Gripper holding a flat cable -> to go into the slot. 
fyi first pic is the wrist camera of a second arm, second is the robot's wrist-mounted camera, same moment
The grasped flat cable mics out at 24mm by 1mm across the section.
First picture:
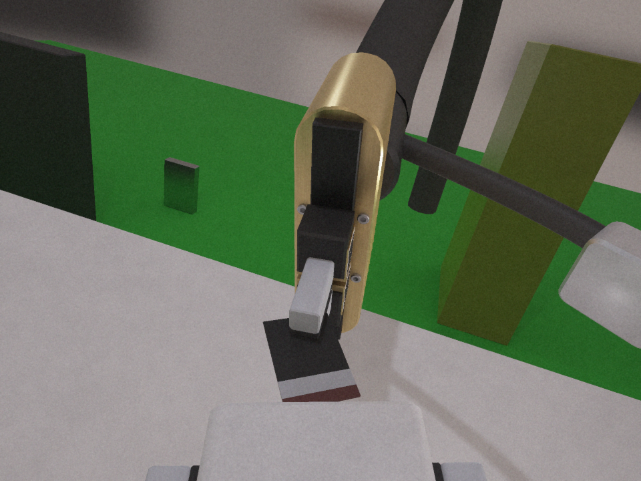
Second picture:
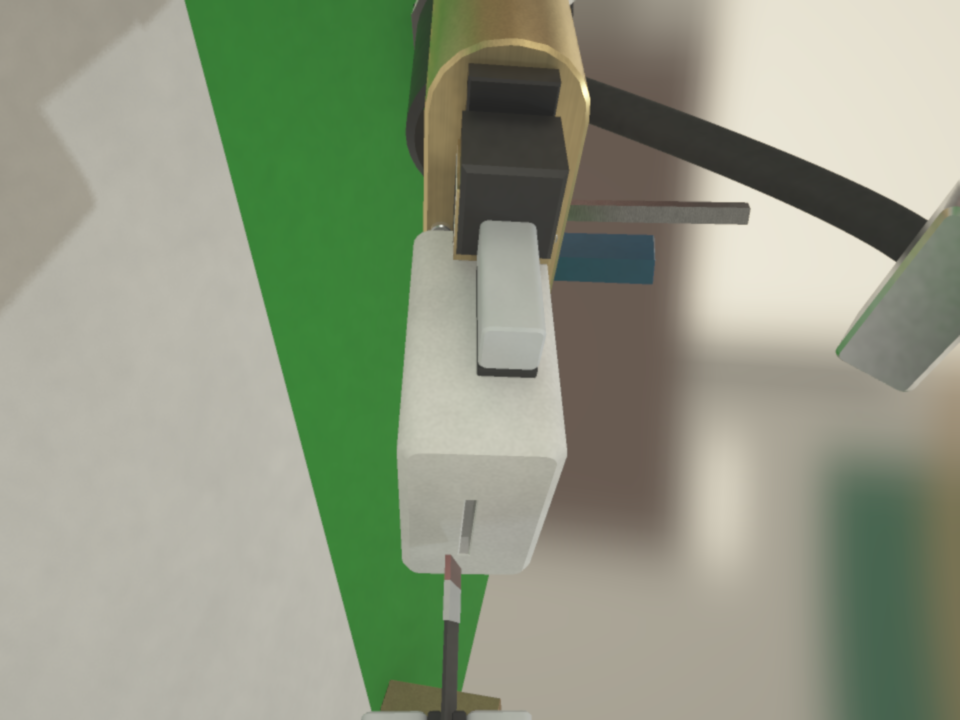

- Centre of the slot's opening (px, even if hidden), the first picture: (306, 427)
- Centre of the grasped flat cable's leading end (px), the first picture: (323, 403)
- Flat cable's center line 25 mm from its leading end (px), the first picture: (302, 339)
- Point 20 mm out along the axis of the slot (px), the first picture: (306, 366)
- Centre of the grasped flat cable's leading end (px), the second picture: (454, 562)
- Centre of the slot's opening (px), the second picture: (467, 530)
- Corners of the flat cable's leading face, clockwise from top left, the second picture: (445, 554), (451, 554), (461, 568), (456, 568)
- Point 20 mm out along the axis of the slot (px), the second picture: (466, 636)
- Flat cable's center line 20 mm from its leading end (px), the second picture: (450, 685)
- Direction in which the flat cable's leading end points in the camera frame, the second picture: [0.02, -0.92, 0.39]
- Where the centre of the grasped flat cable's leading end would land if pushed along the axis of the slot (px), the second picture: (454, 518)
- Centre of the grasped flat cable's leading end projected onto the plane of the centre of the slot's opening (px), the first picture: (324, 431)
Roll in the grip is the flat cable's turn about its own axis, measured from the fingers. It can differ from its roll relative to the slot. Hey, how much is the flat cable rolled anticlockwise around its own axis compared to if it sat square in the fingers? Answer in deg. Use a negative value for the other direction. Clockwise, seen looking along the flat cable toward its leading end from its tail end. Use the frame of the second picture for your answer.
5
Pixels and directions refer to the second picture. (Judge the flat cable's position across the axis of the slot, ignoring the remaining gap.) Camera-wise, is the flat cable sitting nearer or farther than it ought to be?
nearer
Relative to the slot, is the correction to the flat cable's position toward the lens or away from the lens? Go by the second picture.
Away from the lens
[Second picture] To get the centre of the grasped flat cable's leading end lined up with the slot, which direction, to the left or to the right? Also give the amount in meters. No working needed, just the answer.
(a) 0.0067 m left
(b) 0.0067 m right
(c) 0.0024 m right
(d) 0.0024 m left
c
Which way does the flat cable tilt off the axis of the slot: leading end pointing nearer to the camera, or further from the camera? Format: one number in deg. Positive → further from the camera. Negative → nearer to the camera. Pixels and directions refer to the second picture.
-16
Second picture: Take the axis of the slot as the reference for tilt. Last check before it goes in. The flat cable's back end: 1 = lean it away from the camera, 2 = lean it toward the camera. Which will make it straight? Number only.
2
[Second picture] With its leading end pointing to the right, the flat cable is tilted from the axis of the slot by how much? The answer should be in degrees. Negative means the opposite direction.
1
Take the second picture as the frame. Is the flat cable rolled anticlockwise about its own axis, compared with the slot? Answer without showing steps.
Yes
